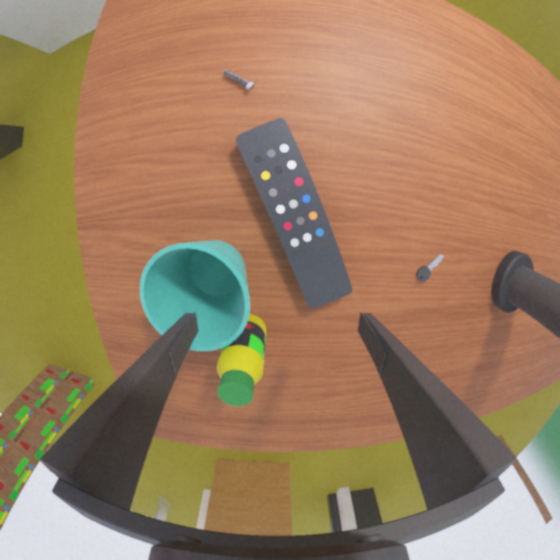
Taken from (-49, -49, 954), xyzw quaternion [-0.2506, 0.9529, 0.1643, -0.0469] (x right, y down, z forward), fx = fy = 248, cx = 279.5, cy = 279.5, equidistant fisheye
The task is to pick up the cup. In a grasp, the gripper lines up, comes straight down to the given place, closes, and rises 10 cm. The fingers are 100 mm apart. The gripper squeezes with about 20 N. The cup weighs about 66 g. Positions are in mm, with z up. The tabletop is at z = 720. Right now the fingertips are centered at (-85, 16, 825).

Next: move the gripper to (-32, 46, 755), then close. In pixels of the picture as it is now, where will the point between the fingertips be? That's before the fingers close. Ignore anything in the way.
(207, 283)

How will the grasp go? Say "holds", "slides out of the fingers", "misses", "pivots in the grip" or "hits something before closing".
holds

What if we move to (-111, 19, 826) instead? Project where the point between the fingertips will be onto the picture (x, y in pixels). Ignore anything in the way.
(310, 345)

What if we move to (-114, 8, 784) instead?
(314, 304)
